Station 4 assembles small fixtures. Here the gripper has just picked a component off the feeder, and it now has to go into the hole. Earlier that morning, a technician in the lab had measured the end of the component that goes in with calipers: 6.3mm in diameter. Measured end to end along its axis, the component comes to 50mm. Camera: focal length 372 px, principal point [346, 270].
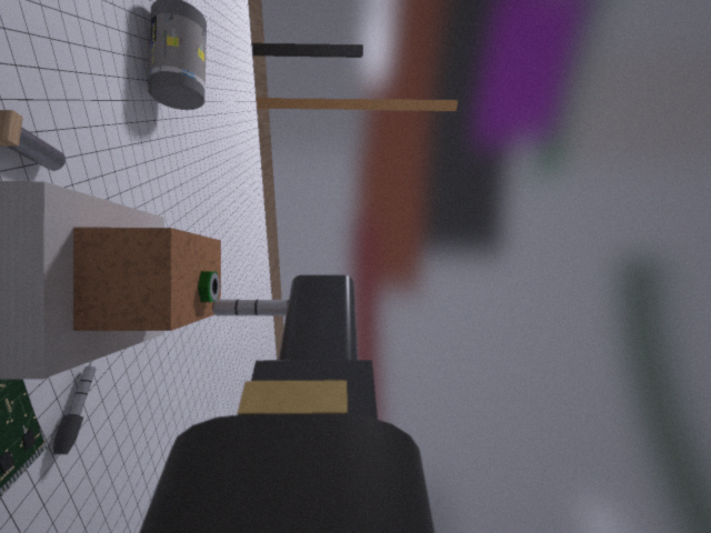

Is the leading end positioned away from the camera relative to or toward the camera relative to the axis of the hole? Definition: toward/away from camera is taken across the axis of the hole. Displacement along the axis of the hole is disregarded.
toward
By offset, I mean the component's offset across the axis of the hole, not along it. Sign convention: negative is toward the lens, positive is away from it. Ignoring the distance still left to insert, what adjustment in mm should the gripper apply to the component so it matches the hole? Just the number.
8.2
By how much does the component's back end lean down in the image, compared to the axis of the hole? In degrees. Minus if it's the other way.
0
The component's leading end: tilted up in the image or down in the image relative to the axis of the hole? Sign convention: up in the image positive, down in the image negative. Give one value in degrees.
0
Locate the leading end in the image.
[213, 307]
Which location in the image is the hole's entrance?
[214, 286]
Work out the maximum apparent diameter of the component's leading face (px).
11 px
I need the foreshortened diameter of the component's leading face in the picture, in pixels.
4 px
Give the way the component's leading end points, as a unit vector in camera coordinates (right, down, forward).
[-1.00, 0.00, -0.02]
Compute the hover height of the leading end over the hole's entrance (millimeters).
2.5 mm
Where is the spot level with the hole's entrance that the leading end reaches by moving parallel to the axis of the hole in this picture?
[207, 307]
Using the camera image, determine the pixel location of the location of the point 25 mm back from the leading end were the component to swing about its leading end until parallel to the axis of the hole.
[277, 307]
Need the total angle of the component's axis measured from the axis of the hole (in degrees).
0°
